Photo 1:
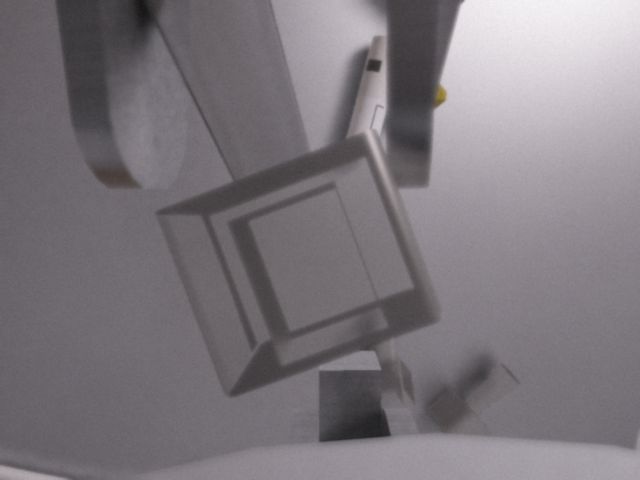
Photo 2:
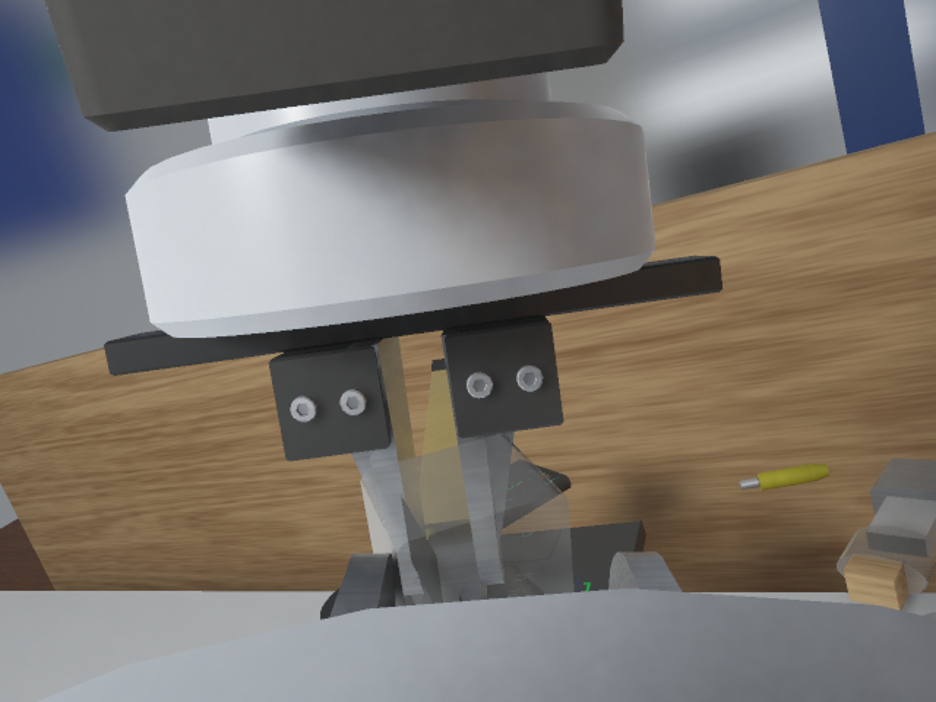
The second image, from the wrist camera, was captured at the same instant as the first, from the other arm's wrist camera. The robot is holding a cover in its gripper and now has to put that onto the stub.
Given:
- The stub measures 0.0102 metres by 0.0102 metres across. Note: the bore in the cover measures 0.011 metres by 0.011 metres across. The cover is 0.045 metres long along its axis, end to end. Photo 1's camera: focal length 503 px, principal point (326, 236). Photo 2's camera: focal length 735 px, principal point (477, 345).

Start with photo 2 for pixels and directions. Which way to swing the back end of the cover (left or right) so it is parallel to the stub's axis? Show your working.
Leading end at (444, 516)
10 mm back along its center line: (470, 556)
If it were straight, that would be at (442, 559)
The difference has a component of 27.9 px right
At about 7.89 px/mm, that's 27.9 / 7.89 = 3.5 mm
Its back end leans asin(3.5 / 10) = 20° that way, so its leading end points left
Final answer: left

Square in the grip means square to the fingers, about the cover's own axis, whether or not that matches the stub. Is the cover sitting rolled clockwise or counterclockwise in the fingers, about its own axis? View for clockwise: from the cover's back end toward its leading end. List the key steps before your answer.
Across its leading end, its midline runs from (370, 539) to (513, 495)
Square in the fingers, that would run from (369, 532) to (513, 502)
So it's rolled about 6° counterclockwise
Final answer: counterclockwise

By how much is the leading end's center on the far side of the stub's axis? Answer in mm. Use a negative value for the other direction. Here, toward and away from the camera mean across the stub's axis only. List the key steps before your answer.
Photo 2: leading end at (444, 516), stub at (456, 638)
Photo 1: leading end at (335, 333), stub at (348, 360)
Let g be the gap along the axis, d the offset away from photo 2's camera, and s the offset to the right in photo 2
s ≈ -2.4 mm
In photo 2 it looks -15.7 mm out along the axis: 0.65 g + 0.76 d + 0.01 s = -15.7
In photo 1 it looks 2.8 mm out along the axis: 0.95 g + 0.31 d + 0.04 s = 2.8
Solving: g = 13.6 mm, d = -32.2 mm
Final answer: -32.2

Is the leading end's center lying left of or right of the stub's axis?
left

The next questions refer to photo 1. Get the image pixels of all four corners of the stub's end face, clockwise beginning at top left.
(319, 351), (374, 351), (381, 370), (318, 370)

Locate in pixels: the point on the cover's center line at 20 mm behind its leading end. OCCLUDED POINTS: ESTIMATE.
(270, 159)

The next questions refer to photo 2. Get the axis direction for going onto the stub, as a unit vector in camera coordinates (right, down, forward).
[-0.02, -0.32, 0.95]

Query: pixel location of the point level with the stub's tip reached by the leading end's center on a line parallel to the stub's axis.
(446, 470)

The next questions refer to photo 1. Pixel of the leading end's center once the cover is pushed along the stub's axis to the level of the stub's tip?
(335, 453)

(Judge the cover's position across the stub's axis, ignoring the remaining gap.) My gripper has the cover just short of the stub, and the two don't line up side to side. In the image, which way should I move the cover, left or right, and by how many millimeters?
Right, 1.7 mm

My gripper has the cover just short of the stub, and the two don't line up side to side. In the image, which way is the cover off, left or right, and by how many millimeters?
Left, 1.7 mm
